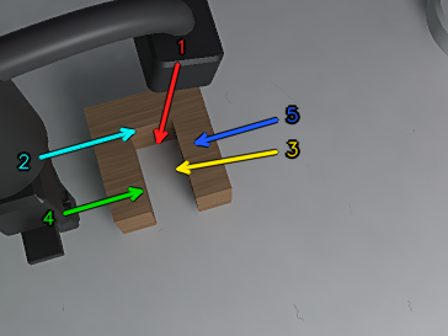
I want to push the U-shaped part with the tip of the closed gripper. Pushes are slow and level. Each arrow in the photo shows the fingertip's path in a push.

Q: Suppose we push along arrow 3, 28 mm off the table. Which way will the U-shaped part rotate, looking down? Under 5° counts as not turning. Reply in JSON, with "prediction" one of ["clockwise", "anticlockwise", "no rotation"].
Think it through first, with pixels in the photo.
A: The push goes from (275, 152) to (178, 169).
In the photo, it goes mostly left.
The center of mass is at (157, 151). Projected to the push's height, it's at (155, 144).
The push's line passes below the center of mass.
Pushing left, below the center of mass, turns it clockwise.
Answer: {"prediction": "clockwise"}
